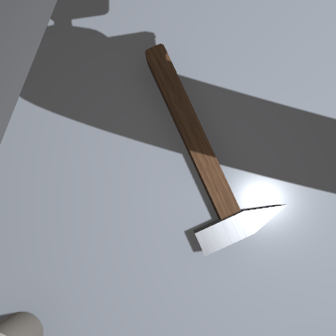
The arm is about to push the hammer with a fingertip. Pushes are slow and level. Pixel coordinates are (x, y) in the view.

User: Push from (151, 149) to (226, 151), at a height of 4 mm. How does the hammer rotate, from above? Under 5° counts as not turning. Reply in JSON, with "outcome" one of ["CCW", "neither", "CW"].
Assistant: {"outcome": "CW"}
